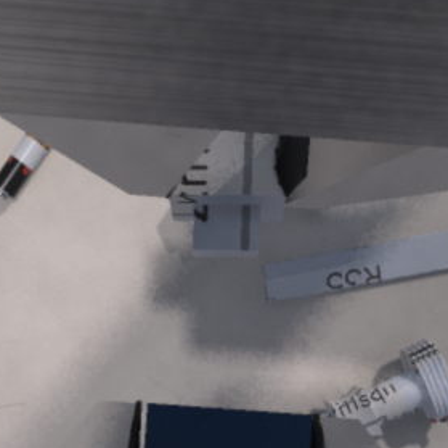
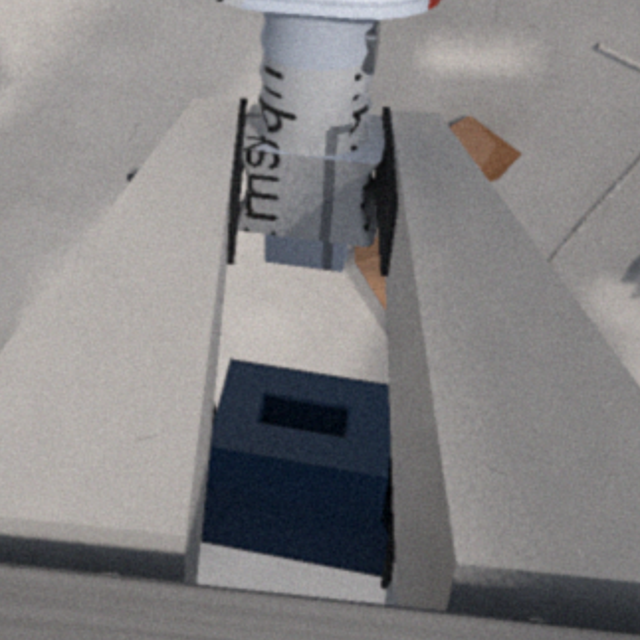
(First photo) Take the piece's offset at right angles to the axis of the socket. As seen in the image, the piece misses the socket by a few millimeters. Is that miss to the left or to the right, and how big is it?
To the left, 2.6 mm
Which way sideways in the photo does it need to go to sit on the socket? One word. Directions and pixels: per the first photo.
right
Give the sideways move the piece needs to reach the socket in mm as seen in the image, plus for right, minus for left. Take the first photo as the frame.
+2.6 mm
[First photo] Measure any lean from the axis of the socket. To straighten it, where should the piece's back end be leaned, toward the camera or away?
It should be leaned toward the camera.
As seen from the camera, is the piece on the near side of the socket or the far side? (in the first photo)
far
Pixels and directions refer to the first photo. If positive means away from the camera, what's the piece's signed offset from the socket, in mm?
+3.6 mm
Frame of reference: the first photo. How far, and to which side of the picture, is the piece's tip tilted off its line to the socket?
2° to the right
